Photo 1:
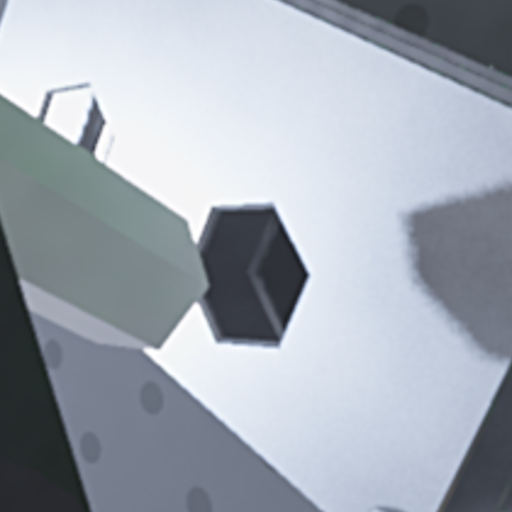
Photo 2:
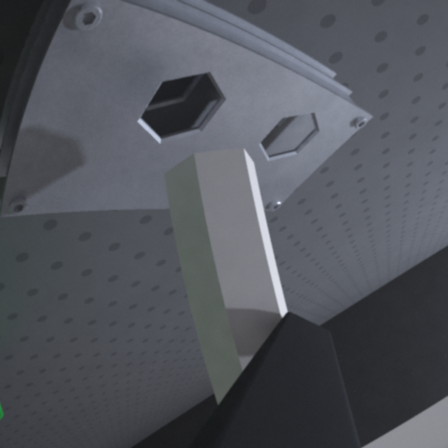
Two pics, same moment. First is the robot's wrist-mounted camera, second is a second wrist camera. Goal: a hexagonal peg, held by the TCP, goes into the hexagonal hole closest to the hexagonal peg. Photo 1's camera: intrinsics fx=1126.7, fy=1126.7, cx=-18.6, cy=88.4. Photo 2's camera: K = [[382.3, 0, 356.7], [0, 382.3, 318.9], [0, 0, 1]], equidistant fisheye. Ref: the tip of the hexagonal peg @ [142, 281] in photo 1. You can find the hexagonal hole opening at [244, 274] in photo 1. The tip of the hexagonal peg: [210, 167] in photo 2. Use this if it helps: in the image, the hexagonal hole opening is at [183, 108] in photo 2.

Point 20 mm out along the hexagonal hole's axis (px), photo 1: [165, 275]
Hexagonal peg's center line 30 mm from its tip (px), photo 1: [30, 216]
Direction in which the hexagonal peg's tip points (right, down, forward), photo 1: [0.64, 0.43, 0.64]
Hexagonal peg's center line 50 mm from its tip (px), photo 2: [250, 349]
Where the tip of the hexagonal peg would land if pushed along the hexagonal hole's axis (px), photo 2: [178, 107]
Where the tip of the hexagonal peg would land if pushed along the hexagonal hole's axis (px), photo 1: [250, 279]
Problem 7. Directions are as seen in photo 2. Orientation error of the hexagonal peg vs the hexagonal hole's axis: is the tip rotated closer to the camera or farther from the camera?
Closer
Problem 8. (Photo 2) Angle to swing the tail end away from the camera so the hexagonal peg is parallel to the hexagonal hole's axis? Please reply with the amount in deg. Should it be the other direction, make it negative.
-14
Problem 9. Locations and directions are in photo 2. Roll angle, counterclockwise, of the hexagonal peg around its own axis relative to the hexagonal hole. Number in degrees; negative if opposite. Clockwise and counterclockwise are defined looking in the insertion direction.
-1
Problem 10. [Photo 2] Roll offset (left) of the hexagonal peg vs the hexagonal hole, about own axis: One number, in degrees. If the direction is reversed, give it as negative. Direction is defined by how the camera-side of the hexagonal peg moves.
-1
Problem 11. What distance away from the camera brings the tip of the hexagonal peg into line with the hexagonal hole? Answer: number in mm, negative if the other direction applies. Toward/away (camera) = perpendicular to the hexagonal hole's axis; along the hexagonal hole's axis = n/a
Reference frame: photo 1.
1.4
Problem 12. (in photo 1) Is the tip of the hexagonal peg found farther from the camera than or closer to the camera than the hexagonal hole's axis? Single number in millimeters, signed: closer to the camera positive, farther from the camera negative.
1.4
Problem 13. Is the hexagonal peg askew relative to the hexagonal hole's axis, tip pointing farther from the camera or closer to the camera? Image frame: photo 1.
Farther
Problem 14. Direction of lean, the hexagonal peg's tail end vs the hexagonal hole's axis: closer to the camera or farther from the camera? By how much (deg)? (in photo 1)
Closer, 11°
